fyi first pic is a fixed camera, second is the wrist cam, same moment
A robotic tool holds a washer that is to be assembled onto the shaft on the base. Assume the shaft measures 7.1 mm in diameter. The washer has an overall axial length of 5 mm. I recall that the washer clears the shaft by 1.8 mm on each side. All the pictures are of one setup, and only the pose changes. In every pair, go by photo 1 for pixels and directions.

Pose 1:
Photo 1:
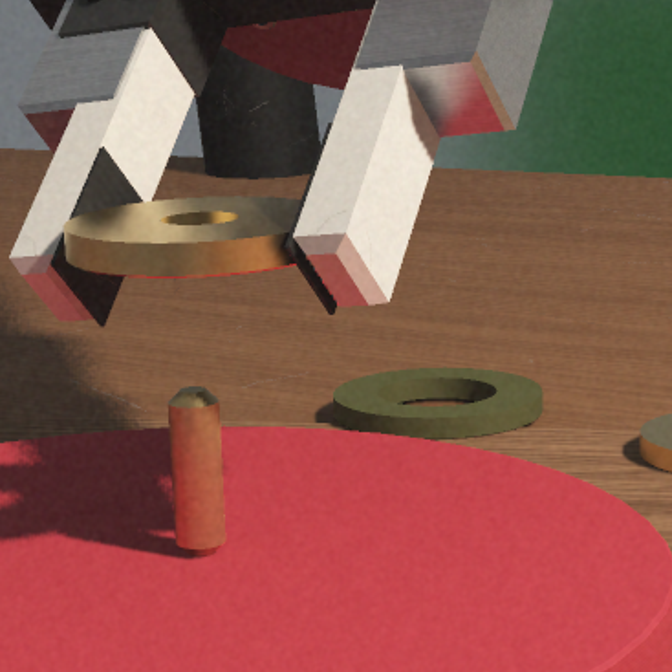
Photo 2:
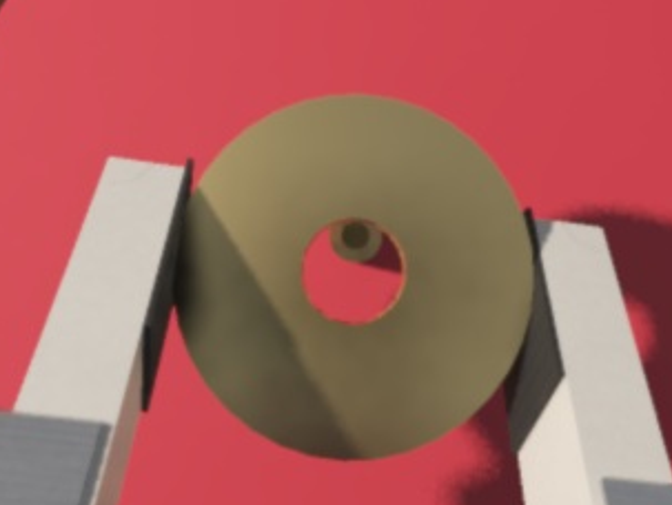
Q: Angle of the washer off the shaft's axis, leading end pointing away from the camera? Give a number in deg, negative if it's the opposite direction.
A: 0.7
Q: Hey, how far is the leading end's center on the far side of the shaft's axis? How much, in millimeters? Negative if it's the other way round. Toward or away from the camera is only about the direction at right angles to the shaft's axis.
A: 4
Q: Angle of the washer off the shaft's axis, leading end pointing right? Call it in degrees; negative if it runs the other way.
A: 0.4
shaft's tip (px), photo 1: (192, 389)
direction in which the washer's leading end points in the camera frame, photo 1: [0.04, 0.96, 0.27]

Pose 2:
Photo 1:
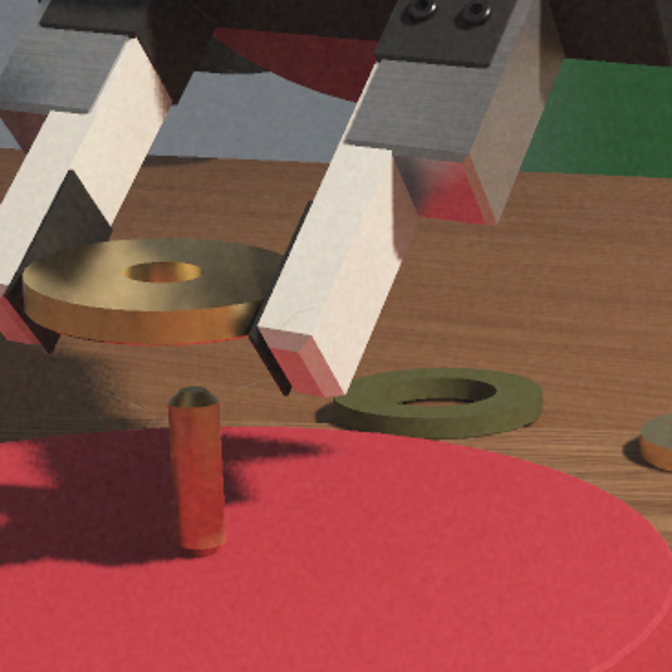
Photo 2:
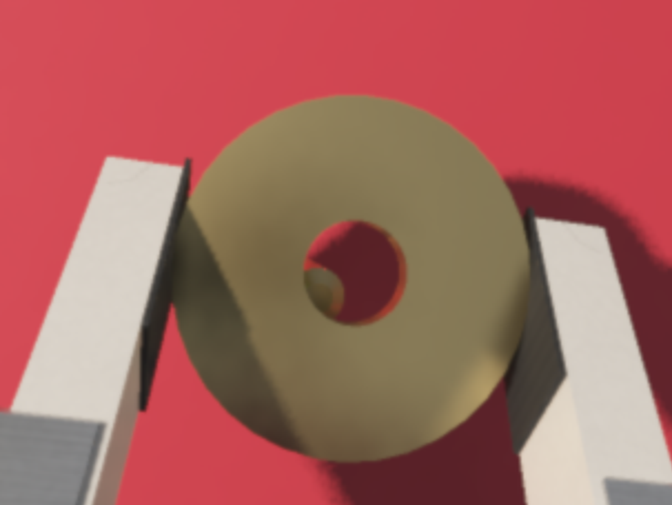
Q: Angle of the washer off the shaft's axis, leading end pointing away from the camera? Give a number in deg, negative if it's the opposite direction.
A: 5.0
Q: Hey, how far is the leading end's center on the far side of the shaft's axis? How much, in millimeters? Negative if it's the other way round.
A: -3
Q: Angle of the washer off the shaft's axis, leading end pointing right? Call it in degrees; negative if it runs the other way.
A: -2.2
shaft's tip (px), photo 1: (192, 389)
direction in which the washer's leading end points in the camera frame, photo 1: [-0.01, 0.94, 0.34]

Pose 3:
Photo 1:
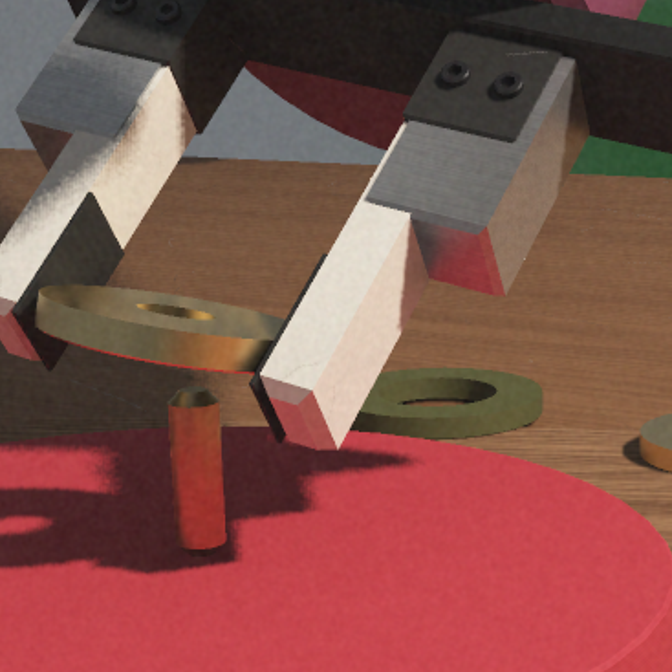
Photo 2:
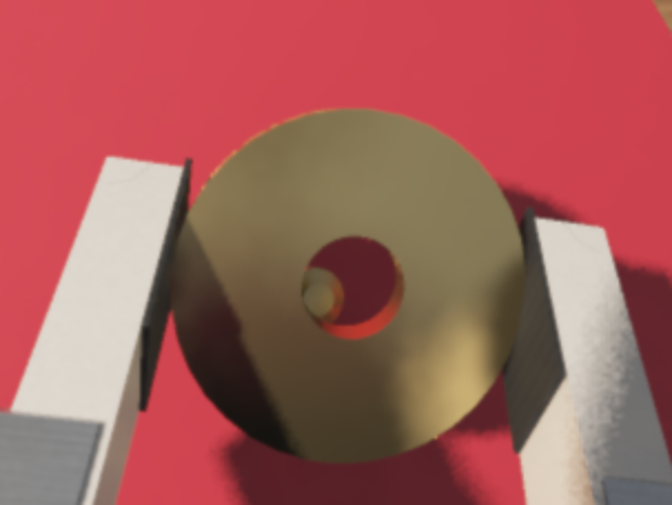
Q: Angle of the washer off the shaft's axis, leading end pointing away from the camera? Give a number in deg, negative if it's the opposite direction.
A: -3.9
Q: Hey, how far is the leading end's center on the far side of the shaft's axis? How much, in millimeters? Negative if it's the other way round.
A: -2
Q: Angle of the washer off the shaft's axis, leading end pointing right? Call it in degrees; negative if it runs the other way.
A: -11.9
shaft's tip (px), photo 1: (192, 389)
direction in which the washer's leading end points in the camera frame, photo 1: [-0.17, 0.97, 0.18]
